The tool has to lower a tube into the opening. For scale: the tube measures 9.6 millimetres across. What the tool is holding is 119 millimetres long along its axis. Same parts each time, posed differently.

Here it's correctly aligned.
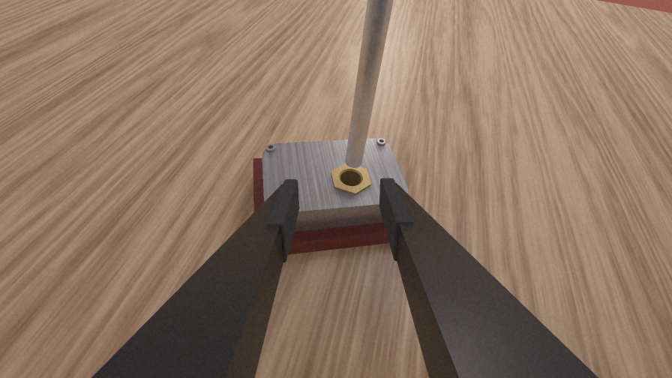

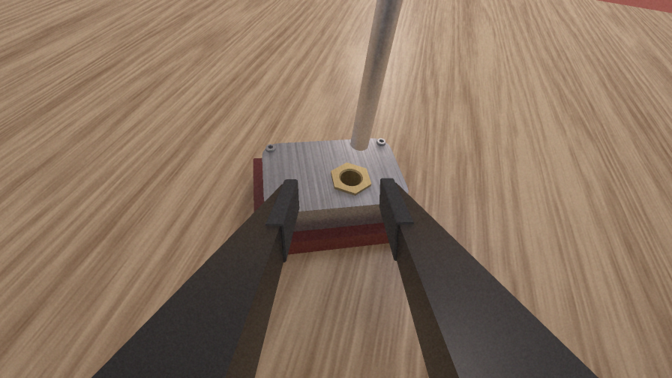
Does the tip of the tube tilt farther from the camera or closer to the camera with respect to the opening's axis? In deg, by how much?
1° closer
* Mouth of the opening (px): [351, 177]
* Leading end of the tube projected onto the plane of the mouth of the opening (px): [353, 178]

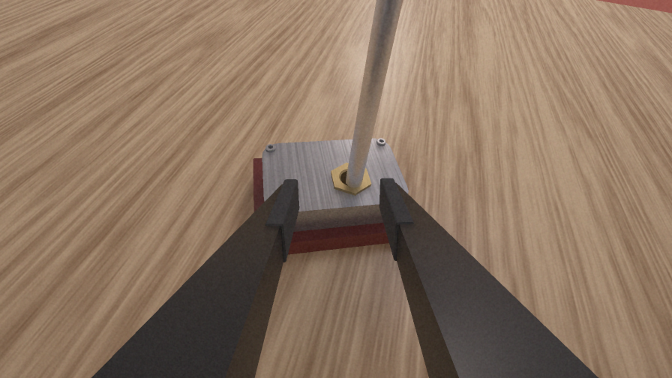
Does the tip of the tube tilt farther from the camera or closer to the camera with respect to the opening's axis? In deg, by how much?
1° closer
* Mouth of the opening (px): [351, 177]
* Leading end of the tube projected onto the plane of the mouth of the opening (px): [353, 182]

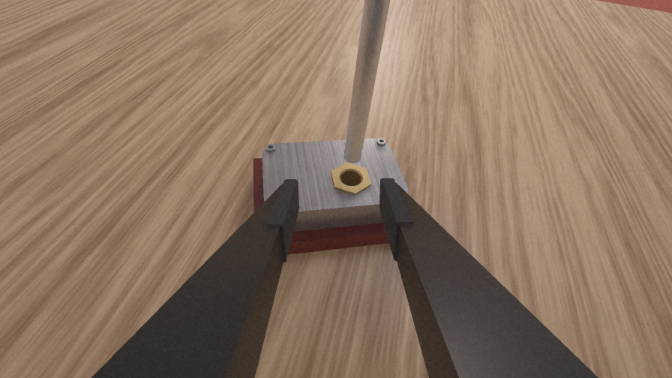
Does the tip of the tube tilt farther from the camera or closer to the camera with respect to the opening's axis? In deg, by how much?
0°
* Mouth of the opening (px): [351, 177]
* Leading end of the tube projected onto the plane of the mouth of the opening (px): [349, 176]

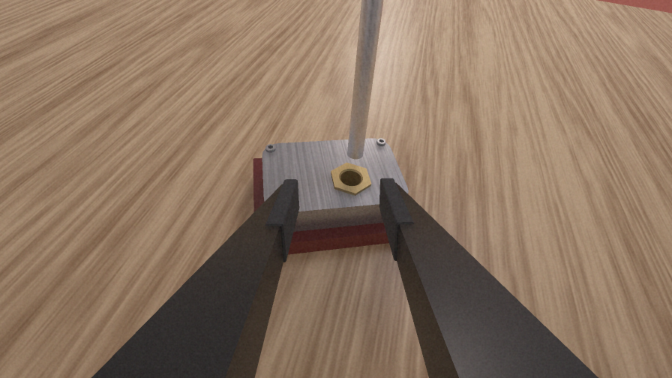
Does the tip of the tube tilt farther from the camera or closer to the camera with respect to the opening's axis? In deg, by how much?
6° closer
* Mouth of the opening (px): [351, 177]
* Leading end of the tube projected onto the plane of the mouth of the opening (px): [353, 162]
